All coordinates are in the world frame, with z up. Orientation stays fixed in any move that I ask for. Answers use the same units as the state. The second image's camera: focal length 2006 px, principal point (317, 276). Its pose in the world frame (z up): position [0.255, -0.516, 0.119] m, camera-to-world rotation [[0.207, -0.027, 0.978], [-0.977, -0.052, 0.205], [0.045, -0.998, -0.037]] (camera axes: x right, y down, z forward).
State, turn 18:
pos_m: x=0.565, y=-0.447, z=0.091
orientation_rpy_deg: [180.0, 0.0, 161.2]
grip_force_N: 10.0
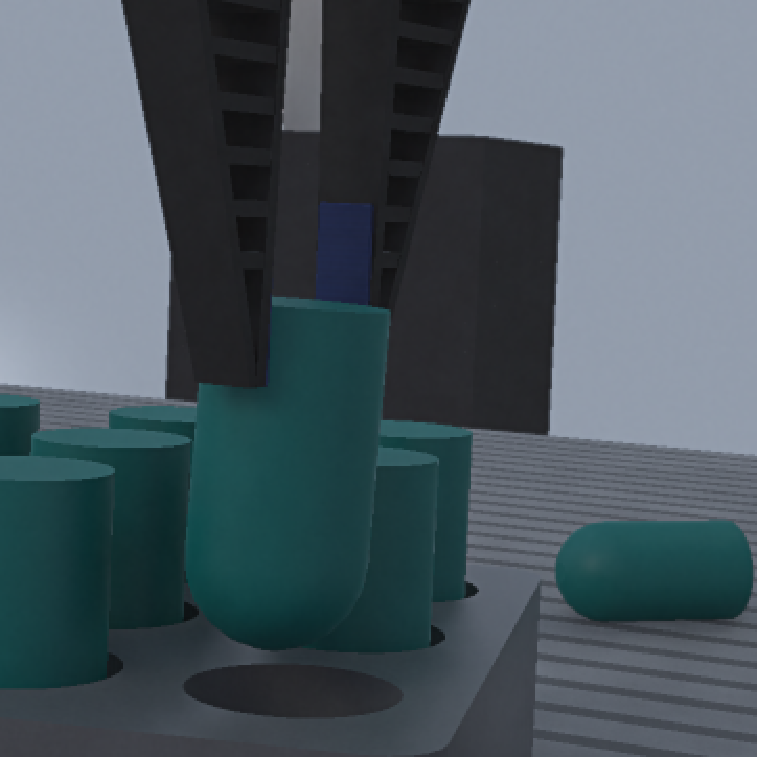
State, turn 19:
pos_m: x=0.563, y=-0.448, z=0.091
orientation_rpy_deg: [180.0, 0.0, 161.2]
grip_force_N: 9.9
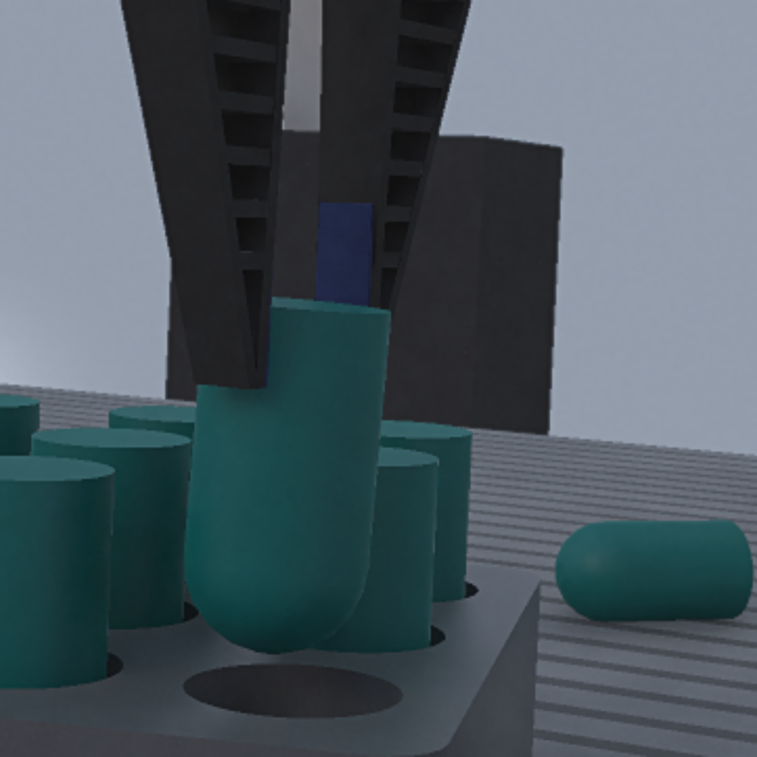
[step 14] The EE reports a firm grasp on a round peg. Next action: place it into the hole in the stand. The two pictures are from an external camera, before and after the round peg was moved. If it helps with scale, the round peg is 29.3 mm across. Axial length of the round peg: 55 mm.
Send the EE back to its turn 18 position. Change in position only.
x=0.002, y=0.001, z=0.000
